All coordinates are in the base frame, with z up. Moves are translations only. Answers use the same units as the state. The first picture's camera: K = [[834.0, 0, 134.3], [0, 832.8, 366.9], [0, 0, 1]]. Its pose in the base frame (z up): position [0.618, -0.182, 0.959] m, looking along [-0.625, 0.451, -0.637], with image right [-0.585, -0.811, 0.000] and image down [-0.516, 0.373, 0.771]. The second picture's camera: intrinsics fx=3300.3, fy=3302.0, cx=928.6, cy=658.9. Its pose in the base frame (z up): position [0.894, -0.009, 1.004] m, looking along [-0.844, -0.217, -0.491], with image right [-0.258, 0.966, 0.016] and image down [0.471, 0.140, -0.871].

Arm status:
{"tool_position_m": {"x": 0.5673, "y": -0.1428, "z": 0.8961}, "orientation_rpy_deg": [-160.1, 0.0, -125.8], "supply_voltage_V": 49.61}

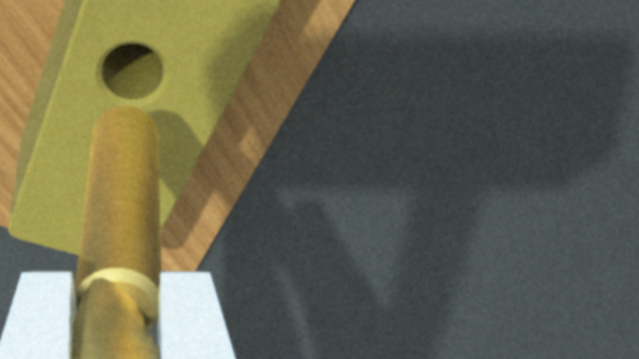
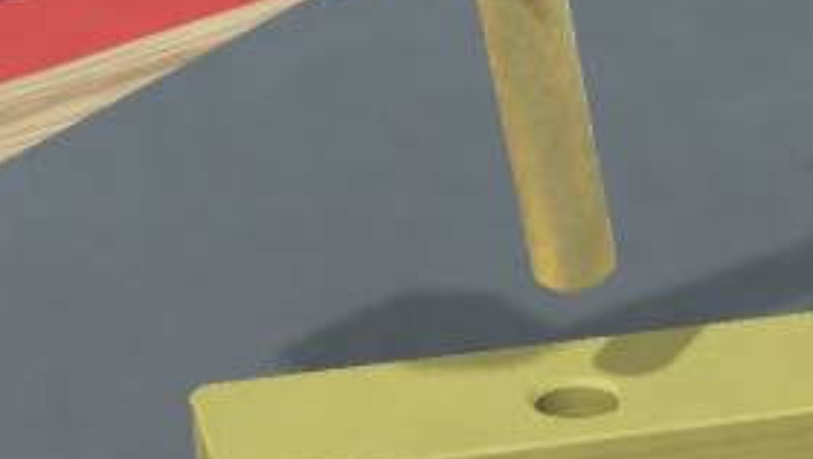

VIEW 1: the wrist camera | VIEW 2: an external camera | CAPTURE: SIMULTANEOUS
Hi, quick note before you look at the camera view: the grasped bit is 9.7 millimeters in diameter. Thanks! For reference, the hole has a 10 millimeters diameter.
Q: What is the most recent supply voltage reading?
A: 49.61 V
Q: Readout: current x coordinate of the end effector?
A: 0.5673
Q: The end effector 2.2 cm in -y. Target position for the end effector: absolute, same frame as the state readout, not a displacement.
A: {"x": 0.5673, "y": -0.1648, "z": 0.8961}
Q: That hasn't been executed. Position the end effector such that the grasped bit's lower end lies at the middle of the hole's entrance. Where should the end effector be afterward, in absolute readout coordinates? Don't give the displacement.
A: {"x": 0.5667, "y": -0.1436, "z": 0.8802}
